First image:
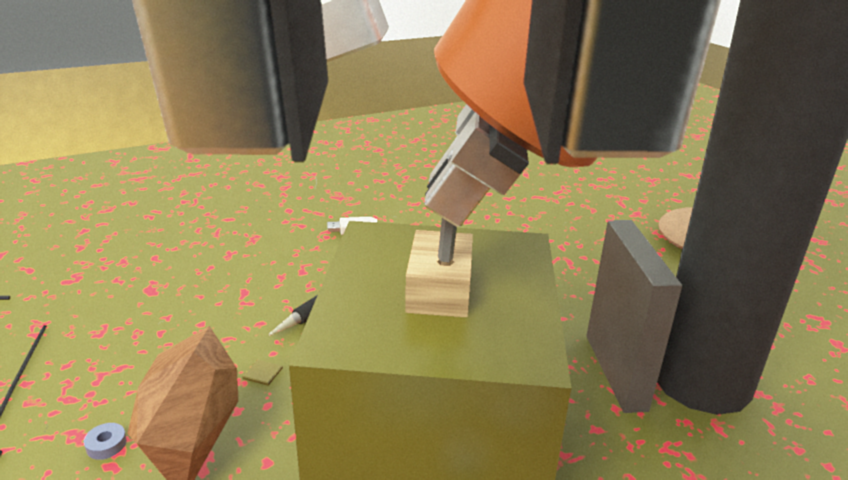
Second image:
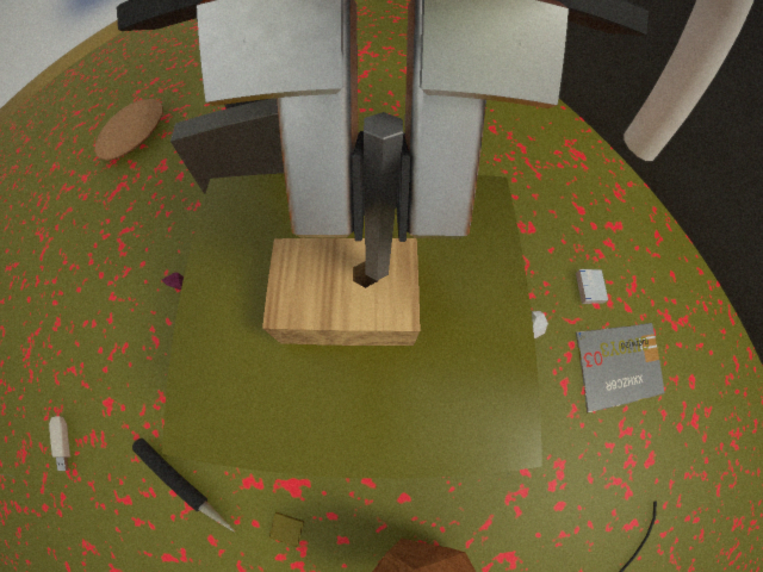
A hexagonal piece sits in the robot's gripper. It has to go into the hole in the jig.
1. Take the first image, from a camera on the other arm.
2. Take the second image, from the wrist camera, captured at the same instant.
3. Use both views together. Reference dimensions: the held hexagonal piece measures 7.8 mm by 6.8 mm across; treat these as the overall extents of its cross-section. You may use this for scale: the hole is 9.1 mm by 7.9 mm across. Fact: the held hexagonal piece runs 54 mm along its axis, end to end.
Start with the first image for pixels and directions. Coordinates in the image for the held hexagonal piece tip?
(445,258)
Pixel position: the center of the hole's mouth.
(445,261)
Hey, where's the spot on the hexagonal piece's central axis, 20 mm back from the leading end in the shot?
(449,223)
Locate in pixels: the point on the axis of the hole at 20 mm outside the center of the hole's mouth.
(447,226)
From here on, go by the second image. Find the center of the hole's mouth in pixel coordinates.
(365,274)
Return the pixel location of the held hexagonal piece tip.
(377,269)
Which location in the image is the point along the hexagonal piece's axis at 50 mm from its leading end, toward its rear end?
(382,142)
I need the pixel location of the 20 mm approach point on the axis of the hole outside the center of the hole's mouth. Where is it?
(363,243)
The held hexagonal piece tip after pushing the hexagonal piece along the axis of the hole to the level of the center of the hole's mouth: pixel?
(377,274)
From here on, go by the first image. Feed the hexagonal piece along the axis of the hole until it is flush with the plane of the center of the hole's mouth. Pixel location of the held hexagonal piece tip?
(444,265)
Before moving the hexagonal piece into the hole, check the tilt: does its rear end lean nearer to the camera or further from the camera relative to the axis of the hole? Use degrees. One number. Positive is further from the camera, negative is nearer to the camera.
-1
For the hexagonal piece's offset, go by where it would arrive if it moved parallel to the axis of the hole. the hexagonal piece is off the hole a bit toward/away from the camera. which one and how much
toward, 3.5 mm
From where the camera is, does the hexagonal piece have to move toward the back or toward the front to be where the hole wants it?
back
